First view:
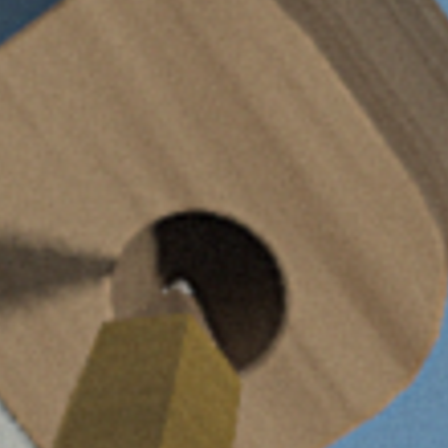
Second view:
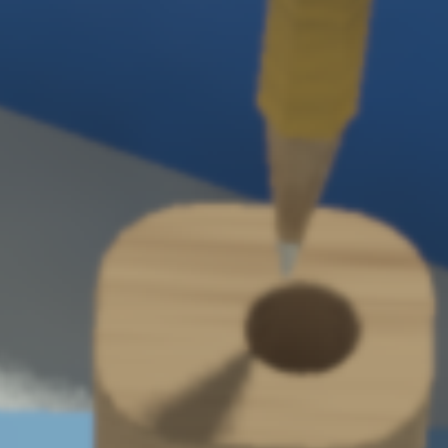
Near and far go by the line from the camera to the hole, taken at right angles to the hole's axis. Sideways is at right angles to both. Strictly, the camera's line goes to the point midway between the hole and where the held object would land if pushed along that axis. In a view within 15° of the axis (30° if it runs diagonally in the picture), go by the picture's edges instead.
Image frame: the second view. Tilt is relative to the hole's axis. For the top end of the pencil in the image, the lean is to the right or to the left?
right
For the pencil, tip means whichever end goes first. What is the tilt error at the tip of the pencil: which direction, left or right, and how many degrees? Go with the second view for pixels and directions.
Left, 3°
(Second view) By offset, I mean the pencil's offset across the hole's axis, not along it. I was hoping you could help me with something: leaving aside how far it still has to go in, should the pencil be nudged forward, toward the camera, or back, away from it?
forward
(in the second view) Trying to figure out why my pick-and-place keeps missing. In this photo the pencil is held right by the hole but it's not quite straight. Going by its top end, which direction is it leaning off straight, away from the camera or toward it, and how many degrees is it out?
Away from the camera, 5°
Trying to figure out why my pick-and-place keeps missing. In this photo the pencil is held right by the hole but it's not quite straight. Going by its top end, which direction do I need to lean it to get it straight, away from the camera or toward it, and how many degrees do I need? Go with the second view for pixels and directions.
Toward the camera, 5°
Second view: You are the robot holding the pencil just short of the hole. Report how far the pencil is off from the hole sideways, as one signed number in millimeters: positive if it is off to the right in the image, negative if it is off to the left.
-2.0 mm
